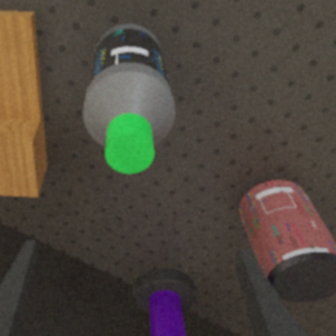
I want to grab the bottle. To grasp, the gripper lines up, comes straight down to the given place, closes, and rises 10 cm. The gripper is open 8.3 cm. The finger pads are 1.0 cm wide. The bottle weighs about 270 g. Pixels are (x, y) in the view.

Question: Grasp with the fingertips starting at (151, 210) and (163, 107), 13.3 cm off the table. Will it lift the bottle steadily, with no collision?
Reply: No.
